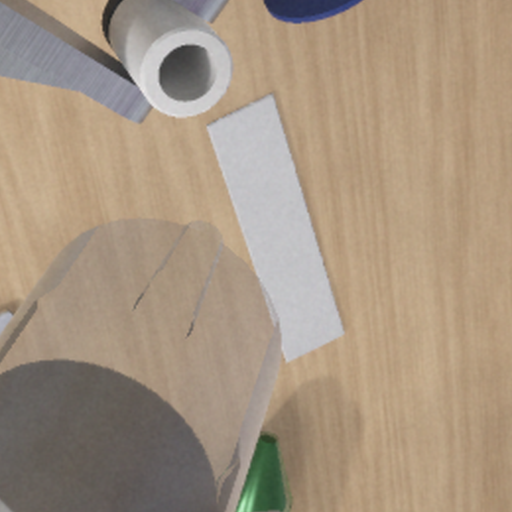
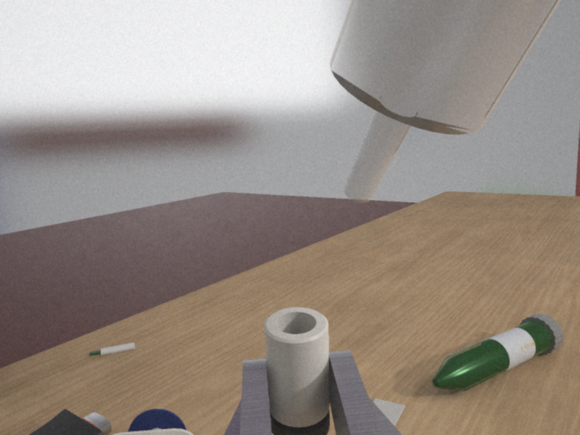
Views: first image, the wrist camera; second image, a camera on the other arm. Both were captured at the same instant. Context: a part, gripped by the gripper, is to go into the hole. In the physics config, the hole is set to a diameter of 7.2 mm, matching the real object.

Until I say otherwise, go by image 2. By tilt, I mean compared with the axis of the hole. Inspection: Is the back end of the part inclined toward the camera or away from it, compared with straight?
The back end is inclined 21° toward the camera.

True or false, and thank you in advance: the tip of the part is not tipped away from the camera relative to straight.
False

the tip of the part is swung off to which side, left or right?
left

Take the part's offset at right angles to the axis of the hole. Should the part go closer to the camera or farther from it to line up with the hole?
Closer

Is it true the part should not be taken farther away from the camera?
Yes

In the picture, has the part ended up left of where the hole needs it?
No
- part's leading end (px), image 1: (201, 241)
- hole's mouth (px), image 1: (187, 73)
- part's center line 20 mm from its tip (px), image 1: (155, 333)
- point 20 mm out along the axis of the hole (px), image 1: (238, 134)
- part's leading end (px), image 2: (357, 193)
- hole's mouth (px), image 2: (296, 322)
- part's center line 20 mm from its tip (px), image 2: (408, 86)
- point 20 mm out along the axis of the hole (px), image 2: (291, 215)
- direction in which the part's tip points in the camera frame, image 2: [-0.27, 0.72, 0.64]
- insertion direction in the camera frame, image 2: [0.04, 0.94, 0.34]
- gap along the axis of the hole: 22.1 mm
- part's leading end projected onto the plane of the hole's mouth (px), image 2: (356, 309)
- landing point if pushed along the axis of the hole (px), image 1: (150, 160)

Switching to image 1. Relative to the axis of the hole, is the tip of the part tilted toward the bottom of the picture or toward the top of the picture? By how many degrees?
1° up
